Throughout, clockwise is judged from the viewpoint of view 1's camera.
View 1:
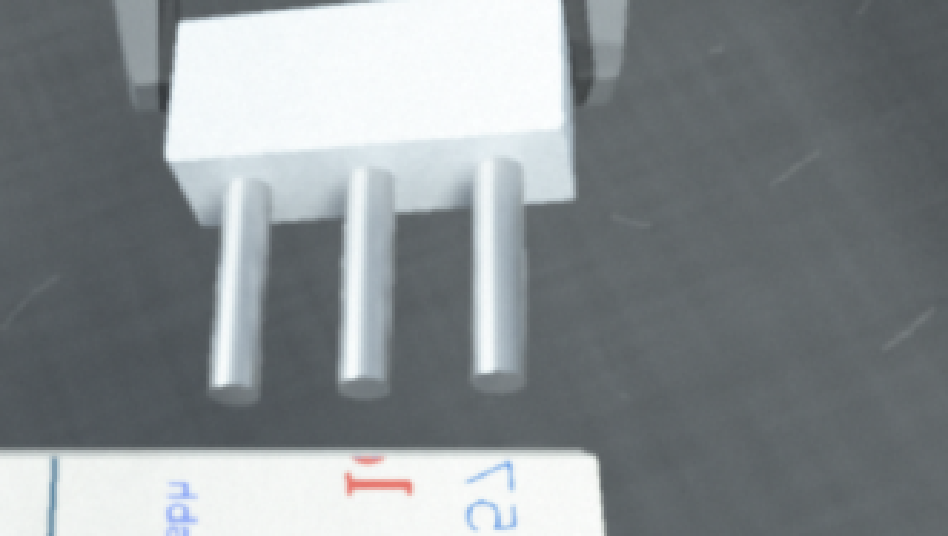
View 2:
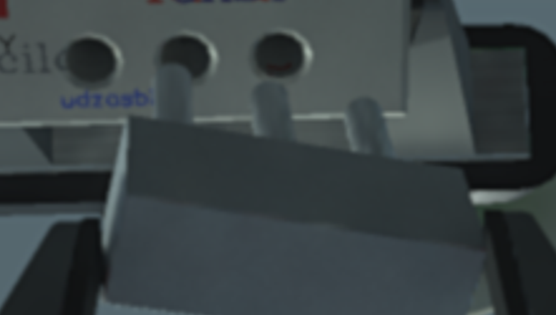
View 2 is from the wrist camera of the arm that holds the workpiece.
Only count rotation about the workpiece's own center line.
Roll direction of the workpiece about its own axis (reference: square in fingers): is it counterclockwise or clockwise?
Counterclockwise
